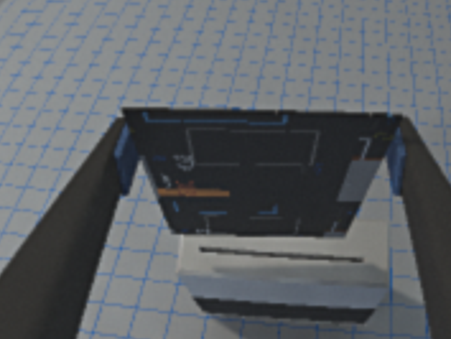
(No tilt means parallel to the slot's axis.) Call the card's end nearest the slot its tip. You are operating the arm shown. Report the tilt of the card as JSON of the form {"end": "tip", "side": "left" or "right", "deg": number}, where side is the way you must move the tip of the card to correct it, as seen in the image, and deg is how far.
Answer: {"end": "tip", "side": "right", "deg": 3}
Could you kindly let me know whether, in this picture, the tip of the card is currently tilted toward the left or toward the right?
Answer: The tip is tilted toward the left.
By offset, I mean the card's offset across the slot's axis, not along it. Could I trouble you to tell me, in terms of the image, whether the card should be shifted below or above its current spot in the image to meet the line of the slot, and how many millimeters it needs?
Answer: Below, 2.5 mm
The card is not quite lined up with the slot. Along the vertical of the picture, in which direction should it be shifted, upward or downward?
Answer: Downward
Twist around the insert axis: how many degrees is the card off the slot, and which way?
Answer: 4°, counterclockwise
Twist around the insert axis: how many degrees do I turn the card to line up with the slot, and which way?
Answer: 4°, clockwise
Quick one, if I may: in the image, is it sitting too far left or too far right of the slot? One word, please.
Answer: left
